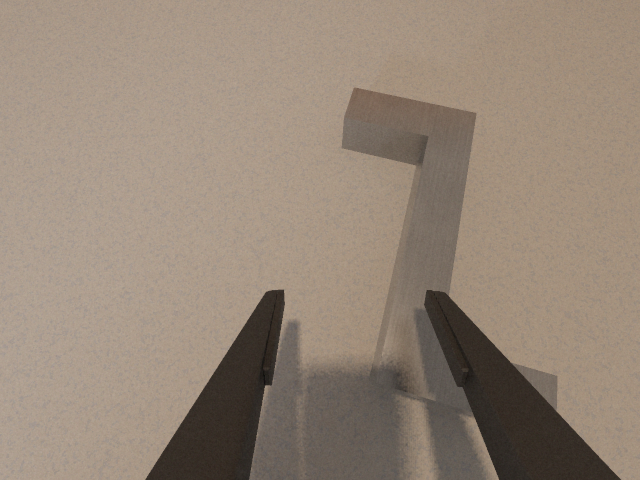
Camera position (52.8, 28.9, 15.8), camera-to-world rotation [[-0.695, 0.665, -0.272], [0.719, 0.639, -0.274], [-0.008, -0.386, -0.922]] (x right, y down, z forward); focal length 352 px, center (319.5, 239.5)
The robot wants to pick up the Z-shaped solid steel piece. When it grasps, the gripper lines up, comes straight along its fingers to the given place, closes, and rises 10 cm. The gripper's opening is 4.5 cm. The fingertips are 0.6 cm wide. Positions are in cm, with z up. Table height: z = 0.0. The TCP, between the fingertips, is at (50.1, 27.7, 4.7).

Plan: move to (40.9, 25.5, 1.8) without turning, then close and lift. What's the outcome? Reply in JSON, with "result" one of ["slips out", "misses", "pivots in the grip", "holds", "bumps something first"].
{"result": "pivots in the grip"}
